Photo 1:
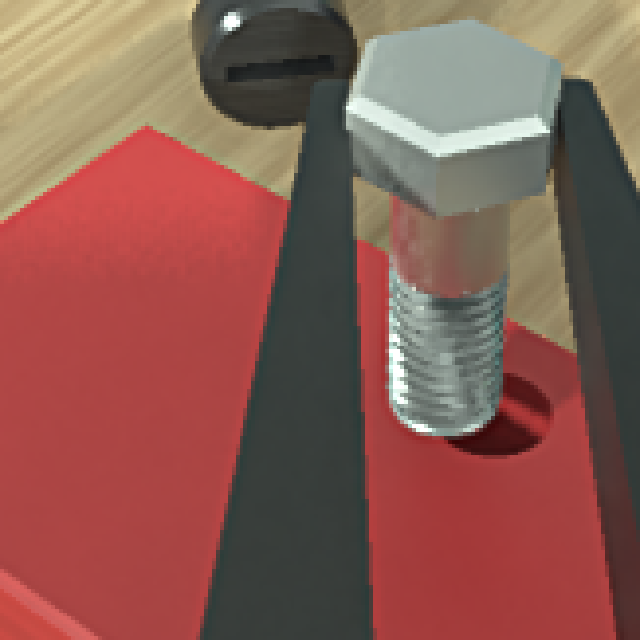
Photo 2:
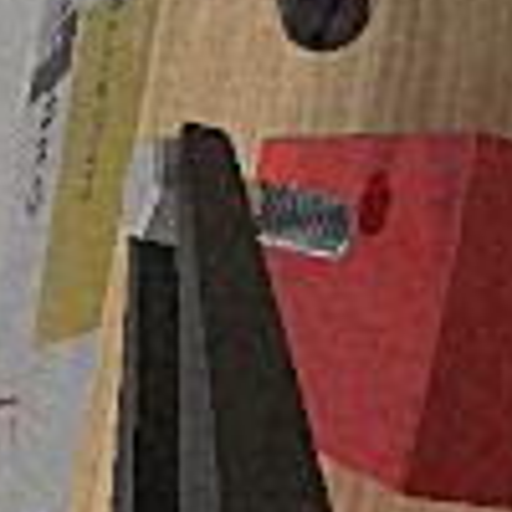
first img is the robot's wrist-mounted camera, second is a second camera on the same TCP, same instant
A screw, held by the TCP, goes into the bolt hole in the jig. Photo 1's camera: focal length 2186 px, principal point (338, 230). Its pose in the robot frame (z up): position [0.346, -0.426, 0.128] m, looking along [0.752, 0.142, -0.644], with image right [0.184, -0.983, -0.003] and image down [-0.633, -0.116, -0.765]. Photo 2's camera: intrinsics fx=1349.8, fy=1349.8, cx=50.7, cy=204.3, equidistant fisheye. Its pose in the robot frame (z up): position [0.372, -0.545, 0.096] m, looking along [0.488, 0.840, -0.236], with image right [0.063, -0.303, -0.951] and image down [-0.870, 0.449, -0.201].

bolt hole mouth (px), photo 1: (491, 413)
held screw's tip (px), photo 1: (443, 399)
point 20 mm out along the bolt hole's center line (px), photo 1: (504, 196)
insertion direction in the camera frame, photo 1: [0.00, 0.77, 0.64]
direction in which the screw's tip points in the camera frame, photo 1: [0.00, 0.77, 0.64]
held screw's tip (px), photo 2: (340, 228)
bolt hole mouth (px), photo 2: (374, 204)
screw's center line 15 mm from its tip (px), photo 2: (234, 205)
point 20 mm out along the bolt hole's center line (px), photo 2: (233, 172)
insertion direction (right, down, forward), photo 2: [0.95, 0.20, 0.24]
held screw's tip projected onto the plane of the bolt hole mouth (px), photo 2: (363, 233)
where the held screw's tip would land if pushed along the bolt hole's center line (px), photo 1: (442, 433)
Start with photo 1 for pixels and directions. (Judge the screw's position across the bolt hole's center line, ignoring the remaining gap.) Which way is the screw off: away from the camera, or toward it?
toward
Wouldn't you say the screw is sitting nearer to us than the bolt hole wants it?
Yes
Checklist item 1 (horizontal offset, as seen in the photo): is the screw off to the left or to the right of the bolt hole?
Left
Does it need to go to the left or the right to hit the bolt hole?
right
